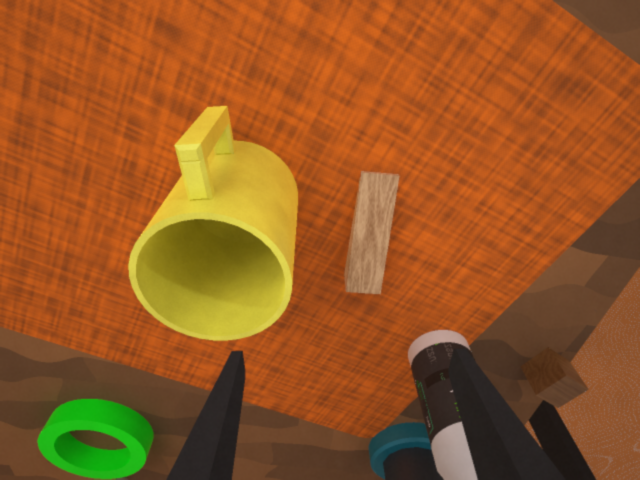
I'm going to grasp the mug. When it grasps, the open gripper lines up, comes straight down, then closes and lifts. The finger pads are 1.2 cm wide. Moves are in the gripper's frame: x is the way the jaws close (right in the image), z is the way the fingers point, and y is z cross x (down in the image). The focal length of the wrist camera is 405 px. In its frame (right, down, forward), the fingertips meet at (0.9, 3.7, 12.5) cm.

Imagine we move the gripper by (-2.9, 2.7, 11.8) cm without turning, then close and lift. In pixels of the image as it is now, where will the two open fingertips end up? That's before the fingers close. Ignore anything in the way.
(228, 236) and (336, 235)

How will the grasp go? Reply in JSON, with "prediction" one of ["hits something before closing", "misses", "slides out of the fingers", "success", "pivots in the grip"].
{"prediction": "success"}

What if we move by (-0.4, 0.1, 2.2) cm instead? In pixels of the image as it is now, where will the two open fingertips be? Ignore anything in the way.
(242, 315) and (422, 313)

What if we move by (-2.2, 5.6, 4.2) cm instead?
(222, 374) and (359, 372)
